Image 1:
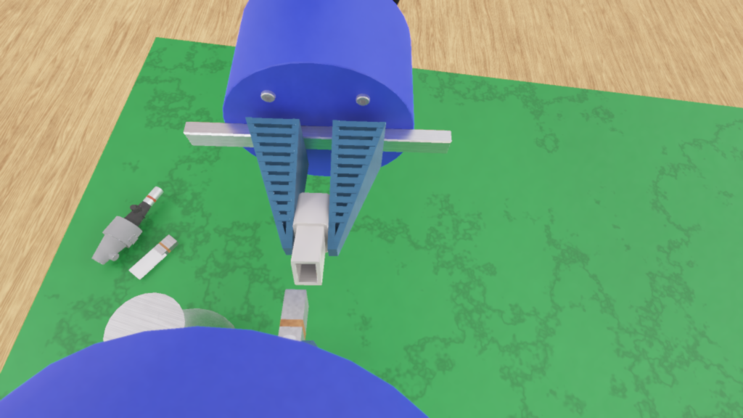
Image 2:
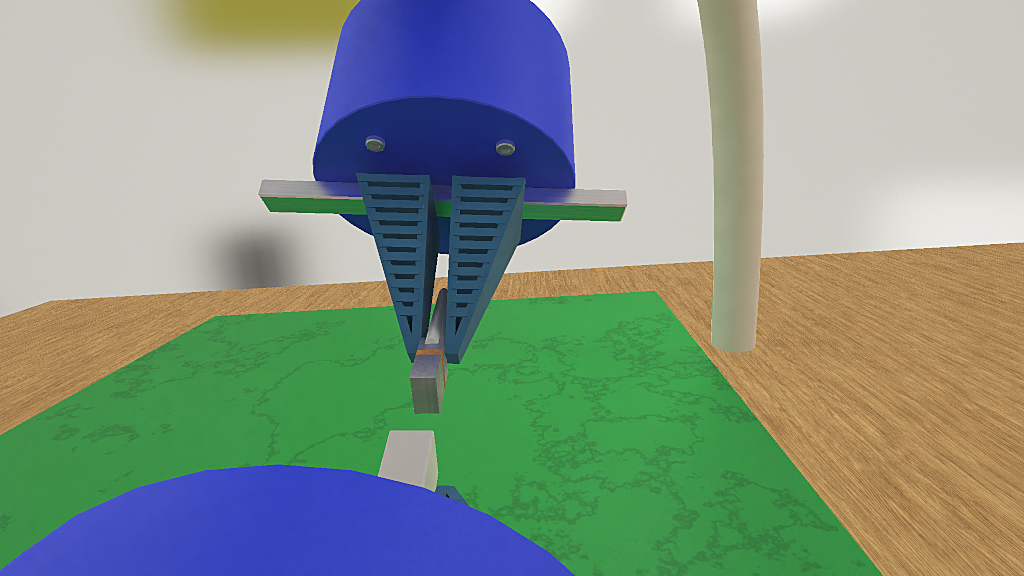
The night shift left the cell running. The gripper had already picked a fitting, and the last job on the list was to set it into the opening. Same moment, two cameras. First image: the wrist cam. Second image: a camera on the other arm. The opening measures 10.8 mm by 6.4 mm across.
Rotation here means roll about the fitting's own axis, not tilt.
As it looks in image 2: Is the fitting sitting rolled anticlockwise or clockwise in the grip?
Anticlockwise

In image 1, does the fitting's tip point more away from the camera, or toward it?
Away

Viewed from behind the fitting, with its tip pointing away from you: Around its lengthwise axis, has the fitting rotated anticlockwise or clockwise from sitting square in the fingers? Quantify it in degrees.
Clockwise, 3°
